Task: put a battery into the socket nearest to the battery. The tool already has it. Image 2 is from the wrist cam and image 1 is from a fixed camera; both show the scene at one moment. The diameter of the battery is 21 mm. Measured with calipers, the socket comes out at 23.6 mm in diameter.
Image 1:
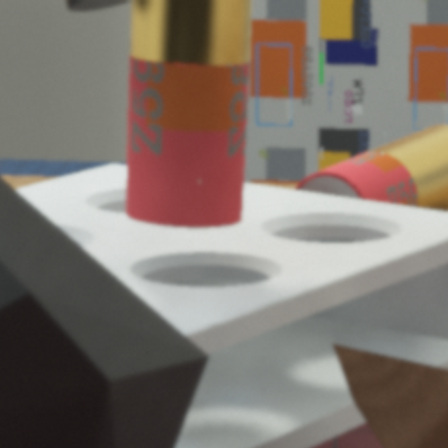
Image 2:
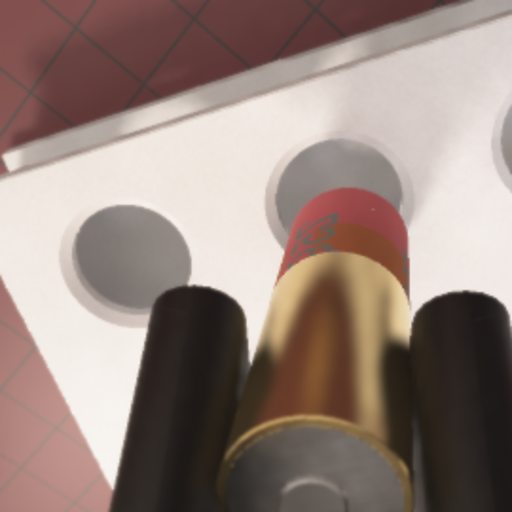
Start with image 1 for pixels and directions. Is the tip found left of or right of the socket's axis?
Left
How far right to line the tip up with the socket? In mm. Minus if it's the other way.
3.9
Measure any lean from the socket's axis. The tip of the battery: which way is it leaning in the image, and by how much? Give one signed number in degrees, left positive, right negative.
3°
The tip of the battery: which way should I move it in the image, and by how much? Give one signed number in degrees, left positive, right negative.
-3°
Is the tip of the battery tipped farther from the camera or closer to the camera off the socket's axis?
Closer
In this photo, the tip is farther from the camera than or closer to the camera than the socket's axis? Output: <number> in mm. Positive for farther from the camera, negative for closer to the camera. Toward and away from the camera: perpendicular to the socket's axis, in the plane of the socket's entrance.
2.2
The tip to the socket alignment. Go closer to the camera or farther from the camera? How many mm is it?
Closer, 2.2 mm
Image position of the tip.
(183, 218)
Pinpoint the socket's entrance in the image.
(206, 268)
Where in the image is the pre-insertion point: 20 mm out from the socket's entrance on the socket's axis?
(205, 156)
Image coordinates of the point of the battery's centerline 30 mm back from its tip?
(190, 46)
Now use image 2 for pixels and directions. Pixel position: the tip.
(348, 243)
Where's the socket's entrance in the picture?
(339, 204)
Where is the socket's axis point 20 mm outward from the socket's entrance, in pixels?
(339, 247)
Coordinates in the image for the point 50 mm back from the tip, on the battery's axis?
(328, 397)
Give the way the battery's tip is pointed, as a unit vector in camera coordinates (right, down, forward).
[0.12, -0.47, 0.88]
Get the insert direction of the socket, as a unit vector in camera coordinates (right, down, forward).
[0.06, -0.47, 0.88]
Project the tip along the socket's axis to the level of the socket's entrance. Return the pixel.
(348, 225)
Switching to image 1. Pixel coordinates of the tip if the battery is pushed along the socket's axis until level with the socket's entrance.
(184, 266)
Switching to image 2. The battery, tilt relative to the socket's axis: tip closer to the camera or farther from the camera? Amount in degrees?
0 deg
